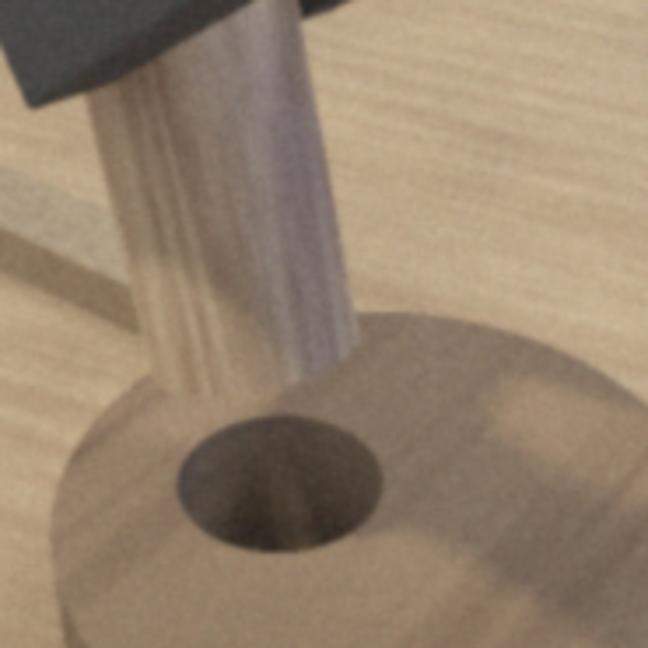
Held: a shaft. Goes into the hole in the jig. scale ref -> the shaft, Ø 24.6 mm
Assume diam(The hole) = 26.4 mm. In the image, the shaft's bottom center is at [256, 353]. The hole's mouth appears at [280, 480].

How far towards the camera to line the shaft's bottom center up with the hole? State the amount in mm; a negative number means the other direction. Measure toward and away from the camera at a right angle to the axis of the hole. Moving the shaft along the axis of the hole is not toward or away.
-2.8
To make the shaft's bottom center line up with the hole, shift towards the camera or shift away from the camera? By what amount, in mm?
2.8 mm away
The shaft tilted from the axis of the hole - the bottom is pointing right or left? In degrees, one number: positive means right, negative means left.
10.2
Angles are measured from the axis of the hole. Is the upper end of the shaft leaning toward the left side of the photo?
Yes
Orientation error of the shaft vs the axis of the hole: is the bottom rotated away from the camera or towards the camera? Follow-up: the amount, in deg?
16.7° towards
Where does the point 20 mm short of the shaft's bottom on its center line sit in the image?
[220, 188]
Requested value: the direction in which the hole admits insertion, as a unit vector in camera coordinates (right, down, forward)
[-0.05, 0.78, 0.63]
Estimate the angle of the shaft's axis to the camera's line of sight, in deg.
69.9
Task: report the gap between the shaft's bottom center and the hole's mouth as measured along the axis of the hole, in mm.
22.7
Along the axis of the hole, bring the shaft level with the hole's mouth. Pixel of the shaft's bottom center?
[259, 496]
